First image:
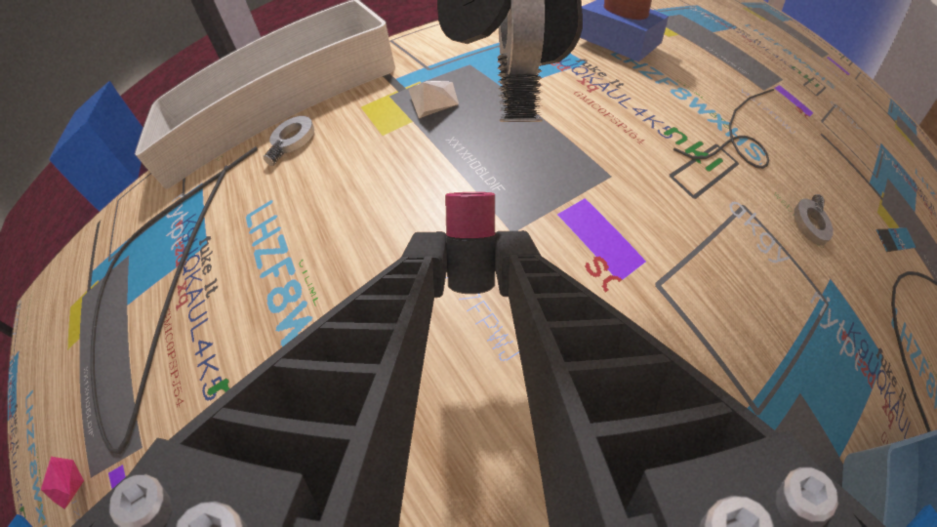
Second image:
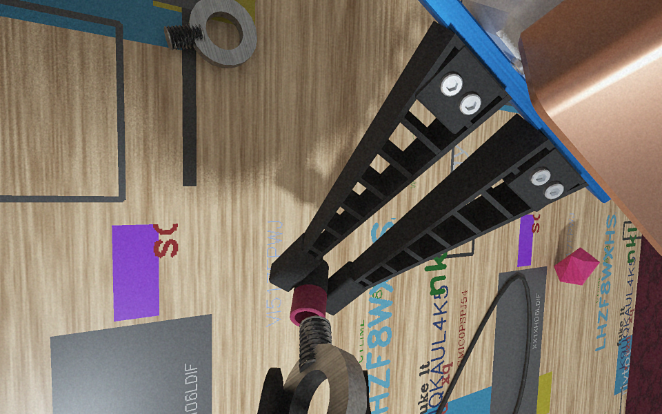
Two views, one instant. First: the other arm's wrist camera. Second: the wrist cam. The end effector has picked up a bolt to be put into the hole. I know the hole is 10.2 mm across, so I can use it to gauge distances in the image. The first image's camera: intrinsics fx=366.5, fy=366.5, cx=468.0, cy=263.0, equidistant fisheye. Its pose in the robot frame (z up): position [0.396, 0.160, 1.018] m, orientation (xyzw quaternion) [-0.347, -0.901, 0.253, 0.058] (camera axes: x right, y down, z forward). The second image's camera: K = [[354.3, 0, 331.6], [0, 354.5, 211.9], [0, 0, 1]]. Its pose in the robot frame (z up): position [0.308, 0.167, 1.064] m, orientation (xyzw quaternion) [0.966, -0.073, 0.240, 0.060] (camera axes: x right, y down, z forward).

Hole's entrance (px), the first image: (470, 193)
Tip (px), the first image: (521, 121)
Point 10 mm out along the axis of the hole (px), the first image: (469, 157)
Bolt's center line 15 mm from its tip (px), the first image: (519, 56)
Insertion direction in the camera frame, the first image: [0.01, 0.97, 0.25]
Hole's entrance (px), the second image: (307, 319)
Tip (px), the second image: (315, 325)
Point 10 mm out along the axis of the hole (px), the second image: (304, 342)
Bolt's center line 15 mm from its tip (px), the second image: (316, 370)
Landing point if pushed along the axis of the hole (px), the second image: (319, 281)
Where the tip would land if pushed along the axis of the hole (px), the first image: (521, 199)

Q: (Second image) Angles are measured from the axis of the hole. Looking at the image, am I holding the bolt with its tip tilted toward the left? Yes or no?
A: Yes

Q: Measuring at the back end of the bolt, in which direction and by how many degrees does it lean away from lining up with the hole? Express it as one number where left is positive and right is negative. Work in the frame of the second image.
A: -5.7°

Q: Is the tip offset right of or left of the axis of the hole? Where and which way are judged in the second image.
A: Right

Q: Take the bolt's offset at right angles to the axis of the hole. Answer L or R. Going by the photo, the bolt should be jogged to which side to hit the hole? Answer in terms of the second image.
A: L

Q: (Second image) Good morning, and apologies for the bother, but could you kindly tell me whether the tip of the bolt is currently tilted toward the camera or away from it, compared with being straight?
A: Away

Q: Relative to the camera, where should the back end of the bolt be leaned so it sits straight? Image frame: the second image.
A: Away from the camera

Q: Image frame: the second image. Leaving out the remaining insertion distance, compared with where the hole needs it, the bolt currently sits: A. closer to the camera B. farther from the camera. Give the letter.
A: A

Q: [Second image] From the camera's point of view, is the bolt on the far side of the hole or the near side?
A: The near side
